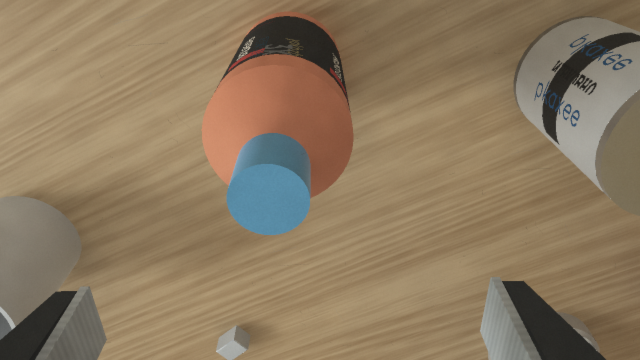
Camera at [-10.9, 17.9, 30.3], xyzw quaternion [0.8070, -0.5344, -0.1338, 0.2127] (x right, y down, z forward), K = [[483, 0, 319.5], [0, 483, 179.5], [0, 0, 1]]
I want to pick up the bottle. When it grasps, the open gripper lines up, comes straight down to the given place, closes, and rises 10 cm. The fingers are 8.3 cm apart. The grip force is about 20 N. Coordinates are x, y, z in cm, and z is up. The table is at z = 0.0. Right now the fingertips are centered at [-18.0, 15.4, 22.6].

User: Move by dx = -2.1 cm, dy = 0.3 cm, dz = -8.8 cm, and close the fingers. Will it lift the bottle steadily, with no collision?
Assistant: Yes.
